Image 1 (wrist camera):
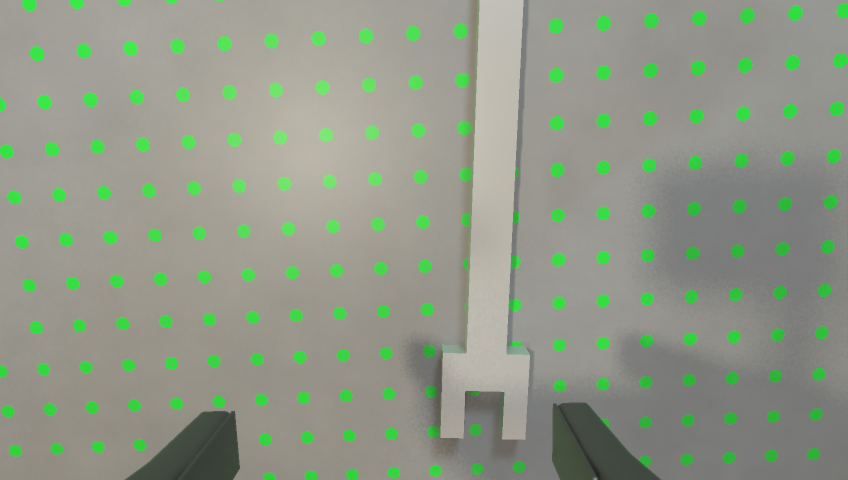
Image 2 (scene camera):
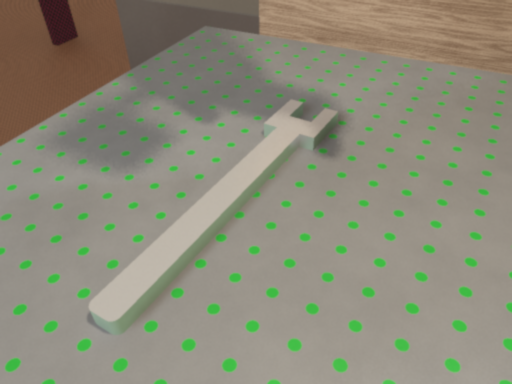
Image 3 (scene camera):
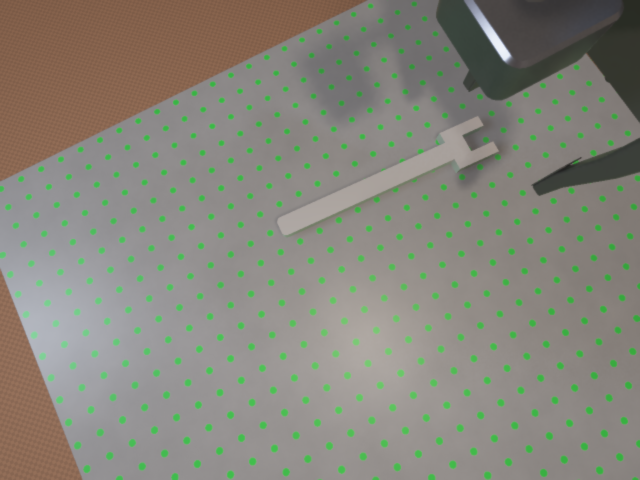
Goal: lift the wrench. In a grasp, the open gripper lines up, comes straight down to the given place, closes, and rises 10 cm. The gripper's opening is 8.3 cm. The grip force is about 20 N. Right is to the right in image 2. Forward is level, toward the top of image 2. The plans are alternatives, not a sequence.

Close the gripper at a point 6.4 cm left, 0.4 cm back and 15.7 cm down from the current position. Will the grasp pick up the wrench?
Yes

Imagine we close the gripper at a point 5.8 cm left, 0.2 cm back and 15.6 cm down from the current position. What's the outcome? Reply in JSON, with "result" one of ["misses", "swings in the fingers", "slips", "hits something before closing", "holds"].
{"result": "holds"}

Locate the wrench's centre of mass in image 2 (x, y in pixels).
(244, 179)

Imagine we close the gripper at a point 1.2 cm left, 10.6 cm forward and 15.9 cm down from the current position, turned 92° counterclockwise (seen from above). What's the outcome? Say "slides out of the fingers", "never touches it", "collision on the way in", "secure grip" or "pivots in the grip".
collision on the way in

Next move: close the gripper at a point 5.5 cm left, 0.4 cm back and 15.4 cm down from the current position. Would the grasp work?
Yes.

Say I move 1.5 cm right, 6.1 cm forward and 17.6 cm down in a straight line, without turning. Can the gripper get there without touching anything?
No

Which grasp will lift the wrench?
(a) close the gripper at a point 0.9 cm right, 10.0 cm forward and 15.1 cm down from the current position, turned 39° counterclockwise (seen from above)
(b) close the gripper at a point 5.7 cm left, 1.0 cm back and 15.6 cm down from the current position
(b)

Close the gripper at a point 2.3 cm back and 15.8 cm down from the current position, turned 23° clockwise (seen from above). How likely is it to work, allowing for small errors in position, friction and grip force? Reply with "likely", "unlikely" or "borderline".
unlikely

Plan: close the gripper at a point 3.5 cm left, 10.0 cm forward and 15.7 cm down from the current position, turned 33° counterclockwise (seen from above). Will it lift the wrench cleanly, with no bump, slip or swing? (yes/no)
no

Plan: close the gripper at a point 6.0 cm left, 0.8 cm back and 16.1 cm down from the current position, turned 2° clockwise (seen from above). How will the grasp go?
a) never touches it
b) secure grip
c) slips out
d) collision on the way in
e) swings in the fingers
b

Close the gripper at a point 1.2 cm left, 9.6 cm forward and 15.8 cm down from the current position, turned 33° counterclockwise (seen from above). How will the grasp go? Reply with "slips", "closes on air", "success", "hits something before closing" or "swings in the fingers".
swings in the fingers

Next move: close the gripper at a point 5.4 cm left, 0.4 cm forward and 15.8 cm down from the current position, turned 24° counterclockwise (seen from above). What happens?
It swings in the fingers, since they grip too far from its center of mass.
